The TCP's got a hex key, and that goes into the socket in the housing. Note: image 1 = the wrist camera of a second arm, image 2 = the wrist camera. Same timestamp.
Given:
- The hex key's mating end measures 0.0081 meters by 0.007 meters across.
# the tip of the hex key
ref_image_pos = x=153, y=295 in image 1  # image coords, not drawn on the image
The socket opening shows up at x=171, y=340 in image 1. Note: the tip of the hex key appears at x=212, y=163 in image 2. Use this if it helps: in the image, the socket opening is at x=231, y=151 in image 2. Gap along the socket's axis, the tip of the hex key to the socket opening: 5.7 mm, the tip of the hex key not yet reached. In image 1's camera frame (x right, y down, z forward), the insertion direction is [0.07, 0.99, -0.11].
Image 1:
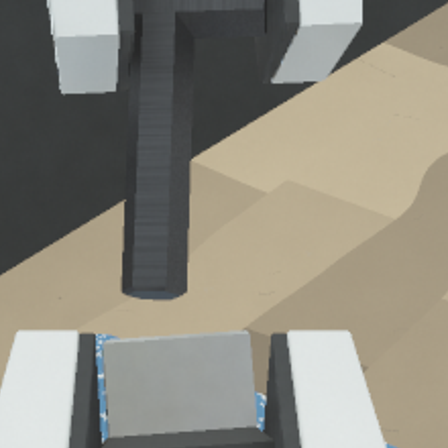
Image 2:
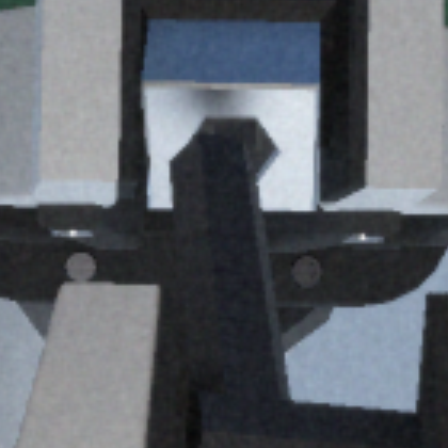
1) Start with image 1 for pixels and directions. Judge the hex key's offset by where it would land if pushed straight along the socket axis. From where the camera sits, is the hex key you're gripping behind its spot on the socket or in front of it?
Behind
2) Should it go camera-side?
Yes.
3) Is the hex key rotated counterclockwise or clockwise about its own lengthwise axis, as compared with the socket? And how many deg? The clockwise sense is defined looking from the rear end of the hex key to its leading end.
Clockwise, 12°
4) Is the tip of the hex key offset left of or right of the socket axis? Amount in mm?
Left, 2 mm
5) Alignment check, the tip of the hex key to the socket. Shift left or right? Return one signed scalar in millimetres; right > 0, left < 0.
2
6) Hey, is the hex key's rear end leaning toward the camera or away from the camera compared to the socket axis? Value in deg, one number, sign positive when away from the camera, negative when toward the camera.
3
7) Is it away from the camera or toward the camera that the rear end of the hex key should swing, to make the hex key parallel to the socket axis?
Toward
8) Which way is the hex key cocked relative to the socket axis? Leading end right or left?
Left
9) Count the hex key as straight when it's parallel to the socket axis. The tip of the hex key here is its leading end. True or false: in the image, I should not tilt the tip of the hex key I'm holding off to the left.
True
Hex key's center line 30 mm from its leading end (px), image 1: x=162, y=59
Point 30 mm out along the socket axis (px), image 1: x=153, y=91
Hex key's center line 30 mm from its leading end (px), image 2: x=238, y=388
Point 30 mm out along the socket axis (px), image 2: x=219, y=378
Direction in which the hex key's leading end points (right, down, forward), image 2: [-0.12, -0.61, 0.78]
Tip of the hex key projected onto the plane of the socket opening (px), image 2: x=214, y=125
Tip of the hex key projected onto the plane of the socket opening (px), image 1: x=157, y=342
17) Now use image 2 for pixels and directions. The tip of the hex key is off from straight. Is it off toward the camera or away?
away
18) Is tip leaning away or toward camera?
away
